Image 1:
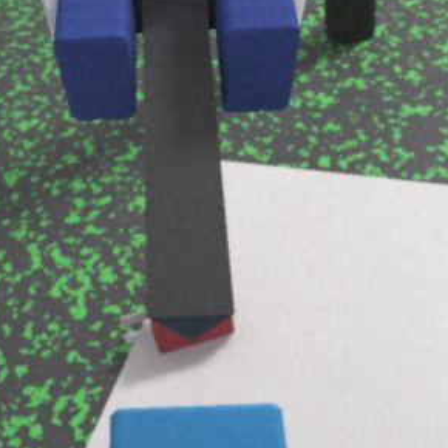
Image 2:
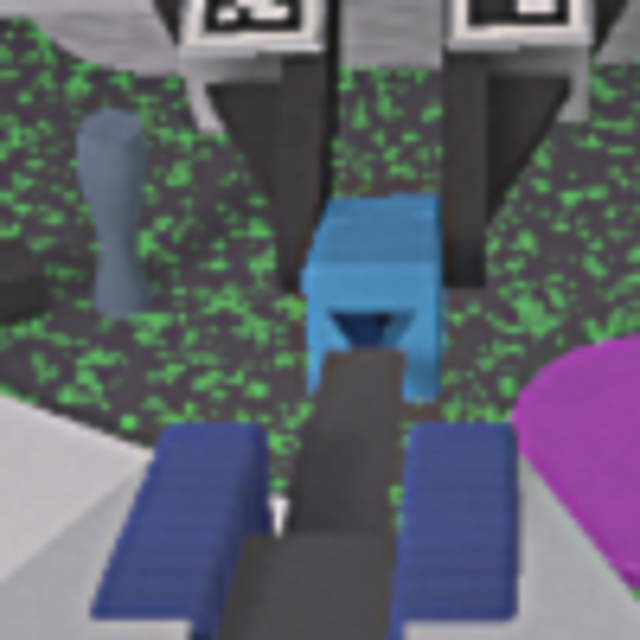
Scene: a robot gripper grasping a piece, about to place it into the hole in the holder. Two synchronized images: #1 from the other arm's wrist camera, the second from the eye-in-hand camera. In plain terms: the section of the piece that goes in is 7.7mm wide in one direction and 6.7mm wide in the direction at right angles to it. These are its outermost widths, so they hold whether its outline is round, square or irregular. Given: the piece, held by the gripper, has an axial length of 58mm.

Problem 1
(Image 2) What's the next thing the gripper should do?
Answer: It's lined up and straight, so push it straight in.
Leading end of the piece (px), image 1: (191, 324)
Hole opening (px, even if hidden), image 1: (196, 427)
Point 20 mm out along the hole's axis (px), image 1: (185, 213)
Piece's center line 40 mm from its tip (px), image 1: (174, 9)
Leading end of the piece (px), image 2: (367, 370)
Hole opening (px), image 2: (373, 335)
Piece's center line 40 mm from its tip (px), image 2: (328, 591)
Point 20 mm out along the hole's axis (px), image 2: (358, 422)
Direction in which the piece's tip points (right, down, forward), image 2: [0.02, -0.24, 0.97]
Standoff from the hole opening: 8.6 mm
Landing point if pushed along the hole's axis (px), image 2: (373, 335)
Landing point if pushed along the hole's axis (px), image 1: (196, 427)
